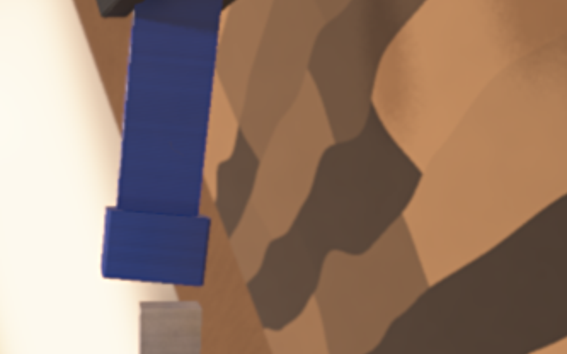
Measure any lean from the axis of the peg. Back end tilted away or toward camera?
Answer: away
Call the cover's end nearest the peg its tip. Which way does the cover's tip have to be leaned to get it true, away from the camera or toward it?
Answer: Away
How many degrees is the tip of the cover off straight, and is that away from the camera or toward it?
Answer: 4°, toward the camera
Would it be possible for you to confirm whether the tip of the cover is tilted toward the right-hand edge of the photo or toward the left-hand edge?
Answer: It is tilted toward the left-hand edge.
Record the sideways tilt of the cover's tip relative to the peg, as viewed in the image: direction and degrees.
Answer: Left, 5°
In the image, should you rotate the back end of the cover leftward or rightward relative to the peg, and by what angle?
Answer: Leftward, 5°
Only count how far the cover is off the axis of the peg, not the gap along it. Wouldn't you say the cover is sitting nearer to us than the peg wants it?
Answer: No
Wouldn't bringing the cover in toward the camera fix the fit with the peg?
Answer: Yes
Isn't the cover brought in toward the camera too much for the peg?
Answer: No
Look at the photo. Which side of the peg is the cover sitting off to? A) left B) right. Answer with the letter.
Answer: A
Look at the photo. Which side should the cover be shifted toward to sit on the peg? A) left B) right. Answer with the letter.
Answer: B
